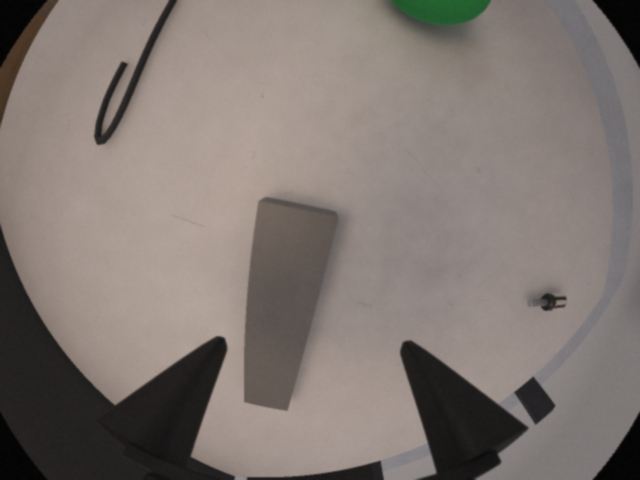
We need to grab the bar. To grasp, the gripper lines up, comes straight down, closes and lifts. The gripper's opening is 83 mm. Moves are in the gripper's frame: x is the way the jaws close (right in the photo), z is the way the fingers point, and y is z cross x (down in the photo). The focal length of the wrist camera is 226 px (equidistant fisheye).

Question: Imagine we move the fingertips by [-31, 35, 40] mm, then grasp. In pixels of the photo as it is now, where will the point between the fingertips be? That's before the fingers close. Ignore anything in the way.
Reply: [268, 341]

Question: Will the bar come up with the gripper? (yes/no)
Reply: yes

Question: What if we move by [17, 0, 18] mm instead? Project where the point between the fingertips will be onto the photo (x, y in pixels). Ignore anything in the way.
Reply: [347, 325]

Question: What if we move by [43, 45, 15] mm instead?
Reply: [379, 378]
